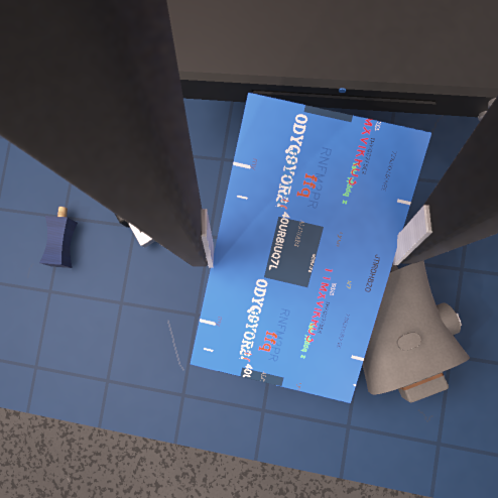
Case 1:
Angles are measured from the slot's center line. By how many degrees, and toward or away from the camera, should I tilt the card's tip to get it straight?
15 degrees, away from the camera.
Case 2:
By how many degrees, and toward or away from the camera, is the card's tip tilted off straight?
15 degrees, toward the camera.
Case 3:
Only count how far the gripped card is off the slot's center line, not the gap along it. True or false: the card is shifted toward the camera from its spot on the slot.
True
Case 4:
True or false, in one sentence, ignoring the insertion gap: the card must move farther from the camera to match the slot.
True, it must move farther from the camera.
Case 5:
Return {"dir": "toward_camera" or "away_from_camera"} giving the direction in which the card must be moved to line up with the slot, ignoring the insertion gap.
{"dir": "away_from_camera"}
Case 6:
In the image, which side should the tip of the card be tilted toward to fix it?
Left
